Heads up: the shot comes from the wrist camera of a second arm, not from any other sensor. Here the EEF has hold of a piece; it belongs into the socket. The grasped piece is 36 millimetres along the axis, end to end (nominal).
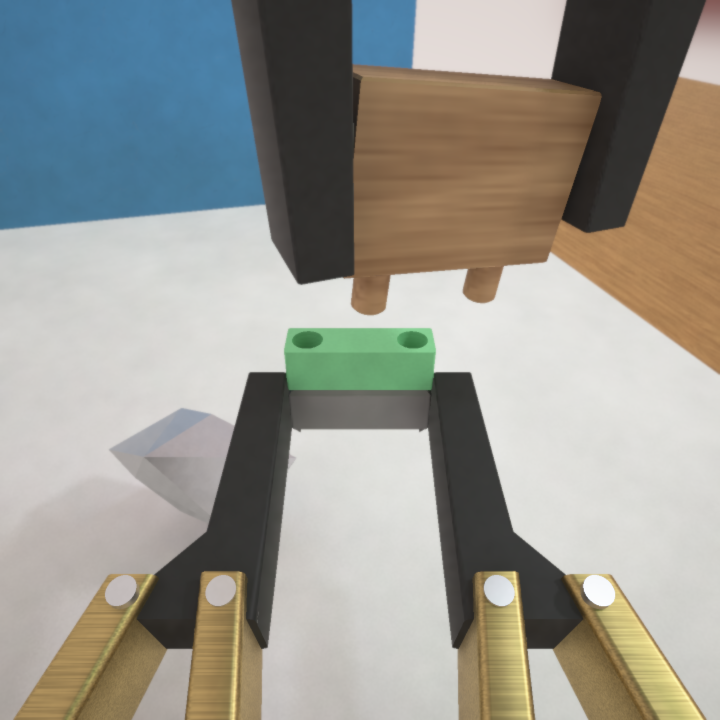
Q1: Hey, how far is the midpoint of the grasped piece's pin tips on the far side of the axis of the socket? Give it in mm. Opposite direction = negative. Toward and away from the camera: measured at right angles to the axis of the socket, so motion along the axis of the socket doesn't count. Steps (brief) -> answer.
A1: Leading end at (425, 302), socket at (359, 339)
Gap along the axis ≈ 15.2 mm
Pushed straight in, it lands at (419, 368)
Its miss has a component of 26.4 px nearer to the camera
Scale that way ≈ 2.84 px/mm
Offset = 26.4 / 2.84 = 9.3 mm
Answer: -9.3
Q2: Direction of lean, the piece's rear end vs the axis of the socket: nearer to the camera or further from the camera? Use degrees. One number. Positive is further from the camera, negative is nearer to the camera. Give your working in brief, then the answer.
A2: Leading end at (425, 302)
30 mm back along its center line: (460, 125)
If it were straight, that would be at (440, 125)
The difference has a component of 1.5 px further from the camera
At about 1.66 px/mm, that's 1.5 / 1.66 = 0.9 mm
Its rear end leans asin(0.9 / 30) = 2° that way, so its leading end points nearer to the camera
Answer: 2
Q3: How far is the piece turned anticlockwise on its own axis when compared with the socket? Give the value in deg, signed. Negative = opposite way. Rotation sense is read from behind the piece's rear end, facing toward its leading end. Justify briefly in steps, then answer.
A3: Across its leading end, its midline runs from (352, 309) to (491, 295)
Matched to the socket, that would run from (347, 295) to (501, 309)
So it's rolled about 21° anticlockwise
Answer: 21
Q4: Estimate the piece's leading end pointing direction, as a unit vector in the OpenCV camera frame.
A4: [-0.10, 0.81, 0.57]
